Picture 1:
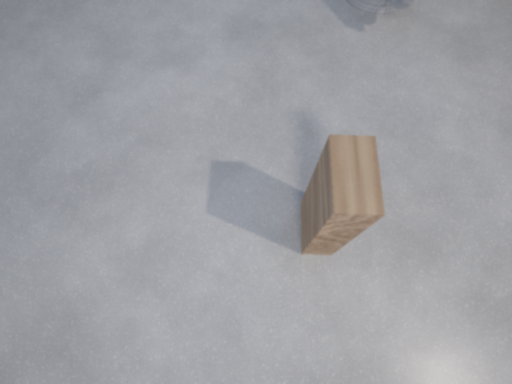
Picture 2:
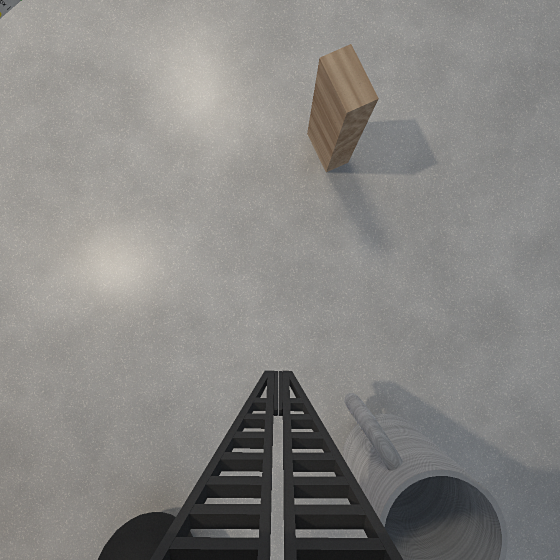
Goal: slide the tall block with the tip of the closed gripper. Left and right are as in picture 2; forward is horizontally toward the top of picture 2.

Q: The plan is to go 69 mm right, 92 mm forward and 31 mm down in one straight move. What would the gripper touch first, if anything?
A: Nothing
